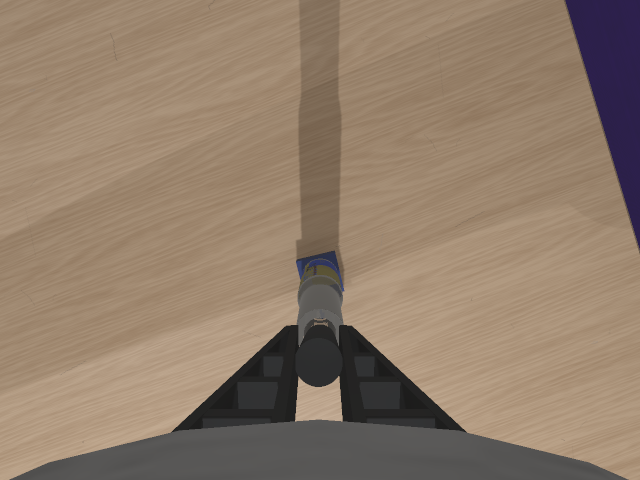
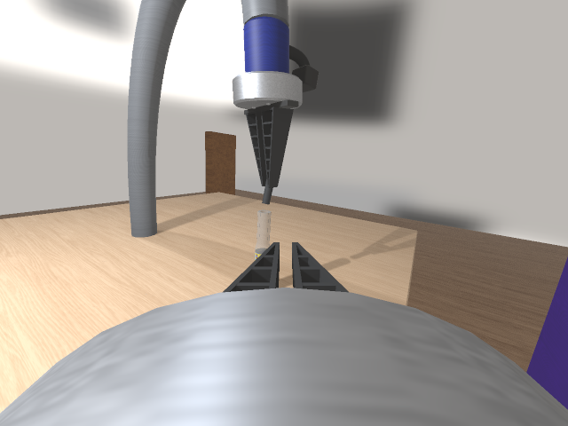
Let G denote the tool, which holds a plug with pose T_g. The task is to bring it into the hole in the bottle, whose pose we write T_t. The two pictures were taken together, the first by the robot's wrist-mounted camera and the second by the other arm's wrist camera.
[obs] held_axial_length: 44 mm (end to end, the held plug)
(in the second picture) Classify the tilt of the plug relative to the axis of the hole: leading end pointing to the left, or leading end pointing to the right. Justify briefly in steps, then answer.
Leading end at [265, 203]
20 mm back along its center line: [268, 189]
If it were straight, that would be at [266, 189]
The difference has a component of 2.3 px to the right
At about 0.74 px/mm, that's 2.3 / 0.74 = 3.1 mm
Its back end leans asin(3.1 / 20) = 9° that way, so its leading end points to the left
Final answer: left

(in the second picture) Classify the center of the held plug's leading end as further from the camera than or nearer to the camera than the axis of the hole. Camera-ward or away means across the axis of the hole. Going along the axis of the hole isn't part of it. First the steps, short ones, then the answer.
The second picture: leading end at [265, 203], hole at [264, 211]
The first picture: leading end at [320, 339], hole at [320, 333]
Let g be the gap along the axis, d the offset away from the second picture's camera, and s the offset to the right in the second picture
s ≈ 1.0 mm
In the second picture it looks 10.9 mm out along the axis: 0.97 g + 0.24 d = 10.9
In the first picture it looks 0.1 mm across the axis (right is positive): -0.84 d + 0.54 s = 0.1
Solving: g = 11.1 mm, d = 0.5 mm
Final answer: further

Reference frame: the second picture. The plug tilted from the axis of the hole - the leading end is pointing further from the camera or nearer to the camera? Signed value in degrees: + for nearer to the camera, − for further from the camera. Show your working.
If it were straight, the plug would be seen about 78° from end-on
It's seen about 85° from end-on
Its back end leans 85 - 78 = 7° further from the camera, so its leading end points nearer to the camera
Final answer: 7
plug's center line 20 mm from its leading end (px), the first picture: [319, 348]
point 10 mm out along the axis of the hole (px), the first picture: [319, 342]
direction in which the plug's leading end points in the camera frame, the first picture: [0.01, 0.07, 1.00]
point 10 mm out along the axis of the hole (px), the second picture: [264, 204]
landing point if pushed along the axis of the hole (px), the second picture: [265, 211]
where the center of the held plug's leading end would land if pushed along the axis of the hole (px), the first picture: [320, 330]

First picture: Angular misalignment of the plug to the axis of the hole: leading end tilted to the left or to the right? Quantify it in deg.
1° right
